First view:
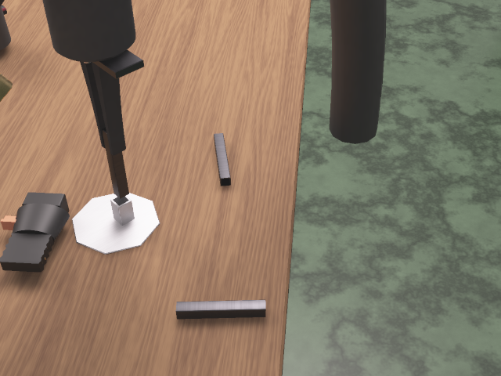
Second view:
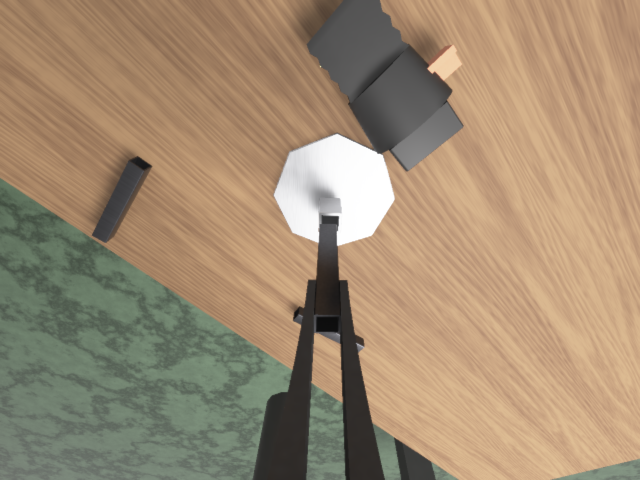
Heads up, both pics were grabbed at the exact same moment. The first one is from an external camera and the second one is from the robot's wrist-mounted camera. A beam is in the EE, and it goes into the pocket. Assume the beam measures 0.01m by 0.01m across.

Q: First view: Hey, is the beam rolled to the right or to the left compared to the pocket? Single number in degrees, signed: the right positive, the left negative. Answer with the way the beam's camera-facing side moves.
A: 1
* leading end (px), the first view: x=121, y=193
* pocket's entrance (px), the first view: x=120, y=200
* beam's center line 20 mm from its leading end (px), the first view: x=118, y=176
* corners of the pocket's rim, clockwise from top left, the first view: x=112, y=199, x=122, y=194, x=129, y=200, x=119, y=205
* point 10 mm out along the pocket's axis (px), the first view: x=119, y=191
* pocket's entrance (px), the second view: x=330, y=223
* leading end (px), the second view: x=327, y=231
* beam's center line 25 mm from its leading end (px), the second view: x=327, y=256
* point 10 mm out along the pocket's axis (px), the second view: x=330, y=231
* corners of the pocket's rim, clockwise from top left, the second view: x=321, y=215, x=339, y=215, x=338, y=231, x=321, y=230
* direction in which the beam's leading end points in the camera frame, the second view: [0.03, -0.53, 0.85]
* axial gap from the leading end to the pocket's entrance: 7.8 mm
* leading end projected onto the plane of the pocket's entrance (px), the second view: x=328, y=224
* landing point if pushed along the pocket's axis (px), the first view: x=122, y=200
